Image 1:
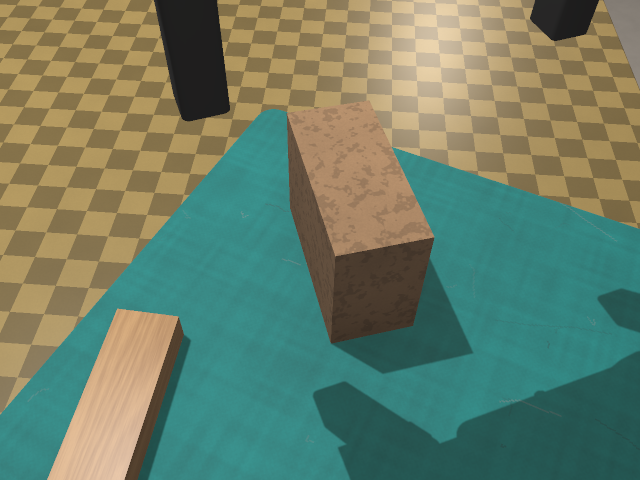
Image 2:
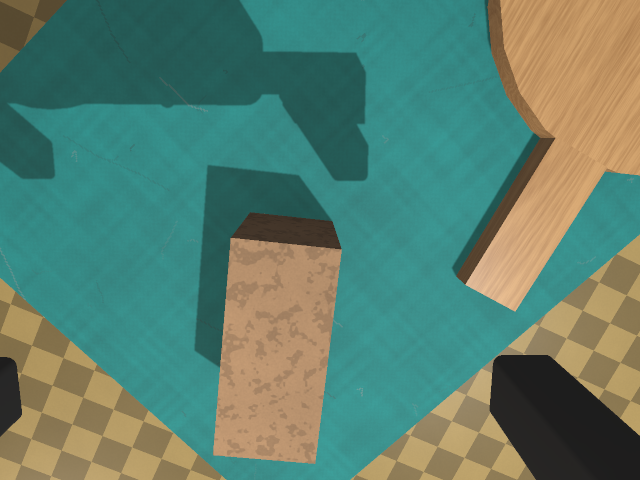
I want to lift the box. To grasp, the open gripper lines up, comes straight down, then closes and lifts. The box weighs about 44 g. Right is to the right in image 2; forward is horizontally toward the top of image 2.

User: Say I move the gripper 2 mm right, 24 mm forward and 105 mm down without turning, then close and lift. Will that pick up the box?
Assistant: No

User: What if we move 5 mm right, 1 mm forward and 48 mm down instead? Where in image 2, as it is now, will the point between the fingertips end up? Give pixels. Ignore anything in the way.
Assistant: [287, 309]

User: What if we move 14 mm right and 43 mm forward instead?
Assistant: [323, 184]

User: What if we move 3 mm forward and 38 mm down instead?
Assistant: [271, 312]

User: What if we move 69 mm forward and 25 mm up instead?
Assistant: [232, 20]

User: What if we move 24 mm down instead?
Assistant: [266, 343]

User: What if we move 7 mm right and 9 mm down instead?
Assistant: [293, 368]
